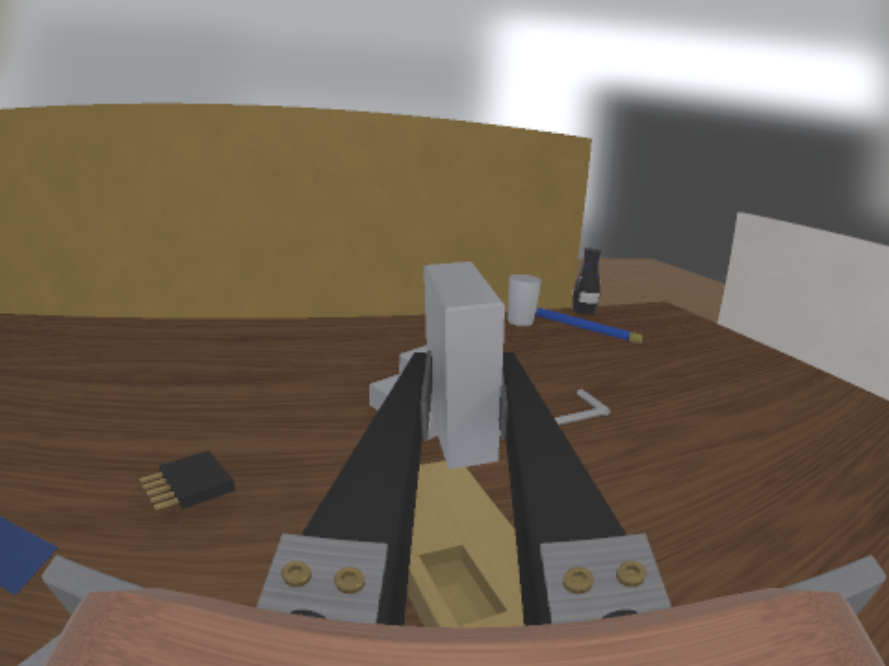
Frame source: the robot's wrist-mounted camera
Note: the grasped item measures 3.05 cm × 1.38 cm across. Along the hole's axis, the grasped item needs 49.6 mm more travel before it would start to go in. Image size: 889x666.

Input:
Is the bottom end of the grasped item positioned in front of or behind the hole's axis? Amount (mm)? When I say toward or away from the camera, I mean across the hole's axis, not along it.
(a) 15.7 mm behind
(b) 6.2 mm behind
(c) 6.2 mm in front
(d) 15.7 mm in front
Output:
a
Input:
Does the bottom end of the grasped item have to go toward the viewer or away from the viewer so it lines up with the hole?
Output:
Toward
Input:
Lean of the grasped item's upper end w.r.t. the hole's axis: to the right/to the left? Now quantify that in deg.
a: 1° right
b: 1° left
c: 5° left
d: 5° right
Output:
c
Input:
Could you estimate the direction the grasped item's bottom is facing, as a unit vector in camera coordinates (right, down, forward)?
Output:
[0.00, 0.95, 0.31]
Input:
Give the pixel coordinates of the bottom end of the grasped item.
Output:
[460, 433]
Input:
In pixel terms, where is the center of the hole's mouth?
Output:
[460, 582]
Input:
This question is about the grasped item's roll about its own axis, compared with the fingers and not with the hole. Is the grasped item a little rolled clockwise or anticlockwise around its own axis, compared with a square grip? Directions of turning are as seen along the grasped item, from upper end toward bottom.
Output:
Anticlockwise
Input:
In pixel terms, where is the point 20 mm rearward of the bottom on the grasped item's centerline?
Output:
[460, 377]
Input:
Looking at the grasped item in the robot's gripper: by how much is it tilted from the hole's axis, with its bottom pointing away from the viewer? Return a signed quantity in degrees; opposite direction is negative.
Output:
7
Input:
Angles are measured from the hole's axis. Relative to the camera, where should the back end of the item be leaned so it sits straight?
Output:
Away from the camera
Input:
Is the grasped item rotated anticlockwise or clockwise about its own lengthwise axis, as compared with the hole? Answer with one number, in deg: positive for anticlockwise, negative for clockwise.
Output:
-11
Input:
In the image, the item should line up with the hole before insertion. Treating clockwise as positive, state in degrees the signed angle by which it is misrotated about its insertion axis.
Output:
+11°
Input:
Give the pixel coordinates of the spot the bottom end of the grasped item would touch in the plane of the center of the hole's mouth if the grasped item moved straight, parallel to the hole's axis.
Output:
[448, 548]
